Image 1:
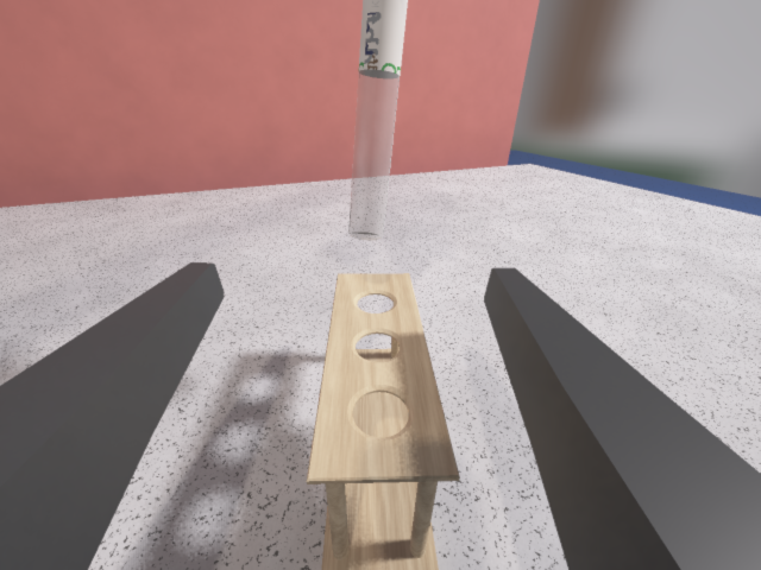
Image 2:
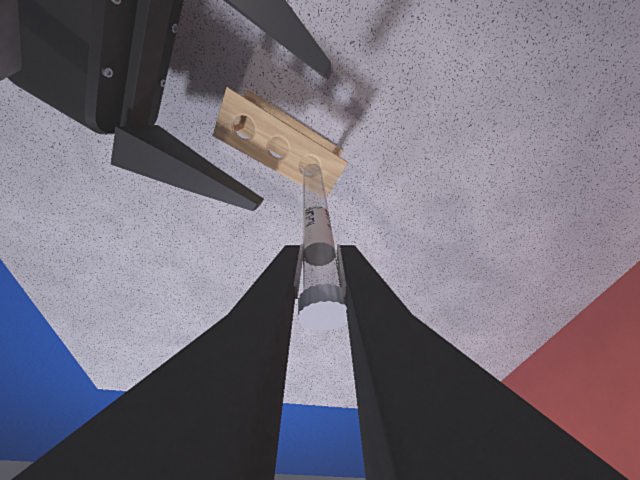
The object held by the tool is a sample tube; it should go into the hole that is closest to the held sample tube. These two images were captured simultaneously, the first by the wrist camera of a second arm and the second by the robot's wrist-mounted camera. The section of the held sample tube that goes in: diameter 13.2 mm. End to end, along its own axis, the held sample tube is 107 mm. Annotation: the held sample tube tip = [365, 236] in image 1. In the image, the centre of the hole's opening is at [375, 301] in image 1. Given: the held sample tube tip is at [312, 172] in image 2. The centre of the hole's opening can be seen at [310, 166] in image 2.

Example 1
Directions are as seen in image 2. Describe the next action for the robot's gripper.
Tilt the sample tube's rear end 4 degrees left and 8 degrees toward the top of the picture, pivoting on its tip. Move the sample tube 2.8 mm left and 2.8 mm toward the bottom of the picture. Then slide it straight in.
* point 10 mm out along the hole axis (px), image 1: [375, 280]
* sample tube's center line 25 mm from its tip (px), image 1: [371, 166]
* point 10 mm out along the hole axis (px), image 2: [309, 169]
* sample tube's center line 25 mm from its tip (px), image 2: [313, 190]
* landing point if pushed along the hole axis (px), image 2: [313, 162]
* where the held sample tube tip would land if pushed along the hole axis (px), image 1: [366, 299]
